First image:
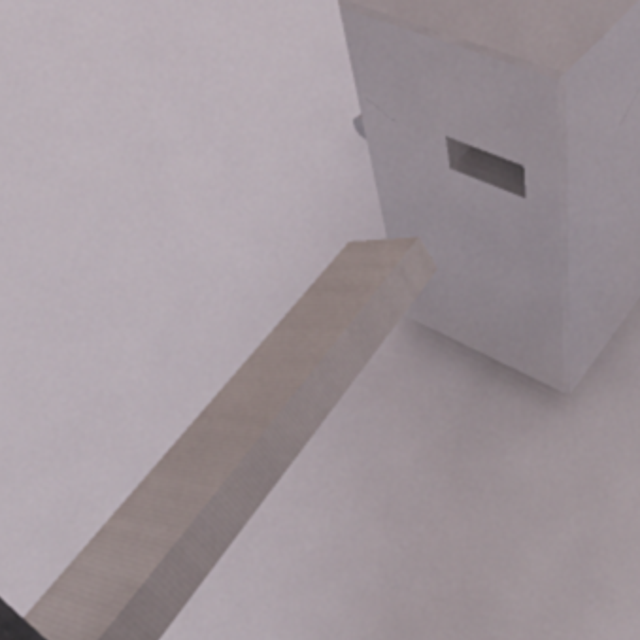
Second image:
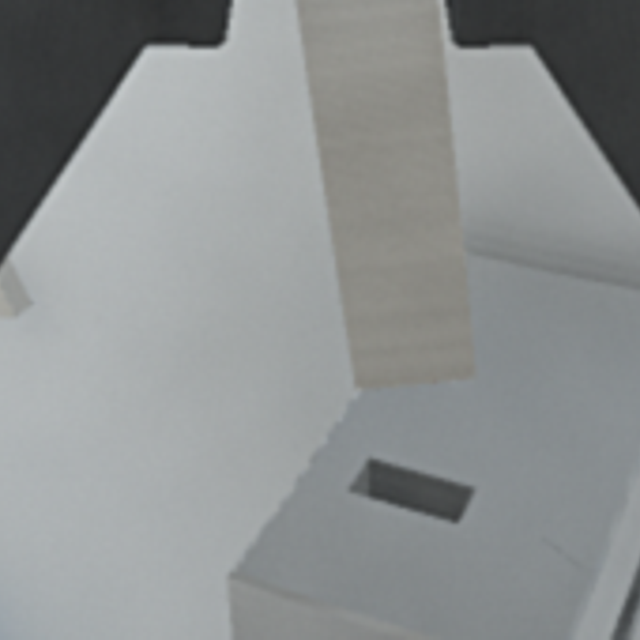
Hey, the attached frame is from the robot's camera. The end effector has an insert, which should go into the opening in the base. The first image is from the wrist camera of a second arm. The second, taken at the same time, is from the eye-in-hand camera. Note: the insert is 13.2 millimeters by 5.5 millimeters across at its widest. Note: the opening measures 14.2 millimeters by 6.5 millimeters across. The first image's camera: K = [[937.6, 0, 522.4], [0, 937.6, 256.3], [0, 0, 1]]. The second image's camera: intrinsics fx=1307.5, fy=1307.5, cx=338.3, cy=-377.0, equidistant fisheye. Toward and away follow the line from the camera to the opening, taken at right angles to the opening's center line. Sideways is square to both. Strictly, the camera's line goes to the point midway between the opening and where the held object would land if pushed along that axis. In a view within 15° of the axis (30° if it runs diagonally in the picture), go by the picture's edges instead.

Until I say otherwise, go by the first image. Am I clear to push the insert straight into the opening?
No. Tilt the insert's rear end 5 degrees to the left and 5 degrees away from the viewer, pivoting on its leading end. Roll it 25 degrees clockwise, as seen from its rear end. Shift the insert 0.7 mm to the right and 0.9 mm away from the viewer. Then slide it straight in.
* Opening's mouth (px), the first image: (485, 167)
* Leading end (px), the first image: (393, 253)
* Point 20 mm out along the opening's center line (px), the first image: (404, 249)
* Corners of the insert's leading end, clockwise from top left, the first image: (350, 240), (420, 235), (439, 267), (369, 269)
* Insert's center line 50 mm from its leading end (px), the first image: (141, 565)
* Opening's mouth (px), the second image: (412, 490)
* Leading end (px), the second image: (415, 370)
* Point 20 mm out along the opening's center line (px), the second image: (418, 378)
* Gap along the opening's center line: 22.2 mm
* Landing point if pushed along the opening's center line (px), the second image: (409, 496)
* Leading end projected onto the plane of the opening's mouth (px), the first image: (485, 161)
